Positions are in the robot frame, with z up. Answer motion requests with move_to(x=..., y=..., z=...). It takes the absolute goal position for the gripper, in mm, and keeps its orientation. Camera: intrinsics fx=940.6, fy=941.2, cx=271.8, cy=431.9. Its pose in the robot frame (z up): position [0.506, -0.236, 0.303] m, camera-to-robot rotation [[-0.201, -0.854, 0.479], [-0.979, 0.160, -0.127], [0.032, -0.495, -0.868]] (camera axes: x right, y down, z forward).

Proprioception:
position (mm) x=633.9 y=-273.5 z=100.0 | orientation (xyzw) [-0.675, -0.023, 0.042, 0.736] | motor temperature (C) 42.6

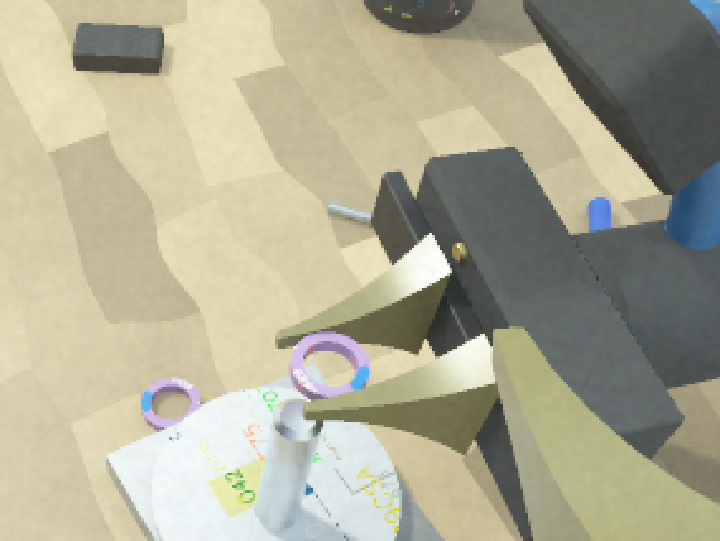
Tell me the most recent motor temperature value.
42.6 C
